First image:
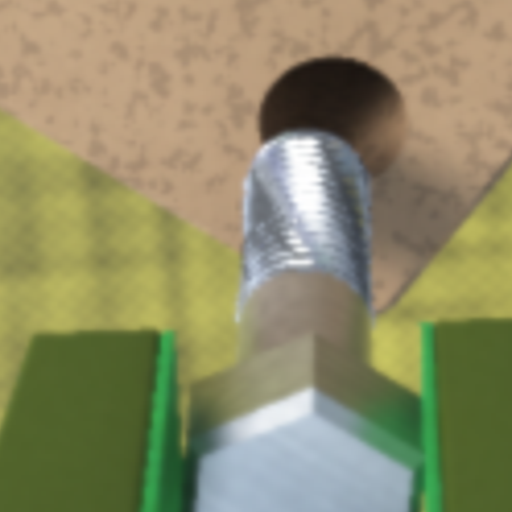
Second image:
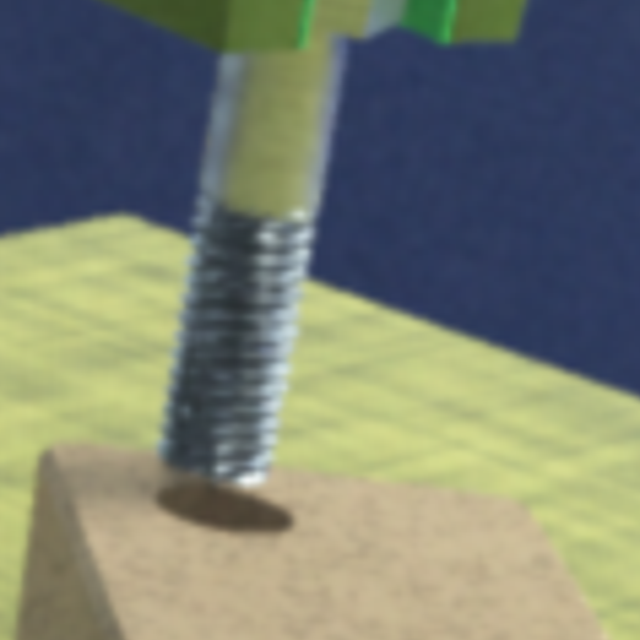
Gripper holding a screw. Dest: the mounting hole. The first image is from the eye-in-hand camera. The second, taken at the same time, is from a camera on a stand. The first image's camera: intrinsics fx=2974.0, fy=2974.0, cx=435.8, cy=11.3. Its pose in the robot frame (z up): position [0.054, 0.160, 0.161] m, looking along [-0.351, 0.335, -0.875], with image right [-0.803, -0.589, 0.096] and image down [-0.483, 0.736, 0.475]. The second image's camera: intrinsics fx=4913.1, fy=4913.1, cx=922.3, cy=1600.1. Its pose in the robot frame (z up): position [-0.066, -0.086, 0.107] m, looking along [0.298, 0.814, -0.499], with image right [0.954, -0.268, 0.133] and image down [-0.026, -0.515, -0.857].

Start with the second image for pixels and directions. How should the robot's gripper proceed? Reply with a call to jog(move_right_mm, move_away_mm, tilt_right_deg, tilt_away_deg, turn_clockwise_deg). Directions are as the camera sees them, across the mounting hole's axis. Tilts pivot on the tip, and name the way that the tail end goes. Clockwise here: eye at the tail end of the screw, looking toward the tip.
jog(1.3, -3.5, -1, 2, 0)
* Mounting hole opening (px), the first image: (333, 123)
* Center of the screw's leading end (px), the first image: (307, 183)
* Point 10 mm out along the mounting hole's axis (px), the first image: (332, 200)
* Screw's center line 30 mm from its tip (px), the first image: (303, 435)
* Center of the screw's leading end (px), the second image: (211, 465)
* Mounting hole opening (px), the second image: (225, 509)
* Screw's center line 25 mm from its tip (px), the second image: (276, 98)
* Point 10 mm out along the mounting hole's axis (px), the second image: (247, 364)
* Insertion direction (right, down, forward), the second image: [-0.21, 0.86, 0.47]
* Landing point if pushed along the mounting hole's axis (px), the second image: (208, 490)
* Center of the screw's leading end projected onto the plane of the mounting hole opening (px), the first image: (308, 169)
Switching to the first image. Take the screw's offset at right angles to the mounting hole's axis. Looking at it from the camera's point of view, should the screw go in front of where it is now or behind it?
front
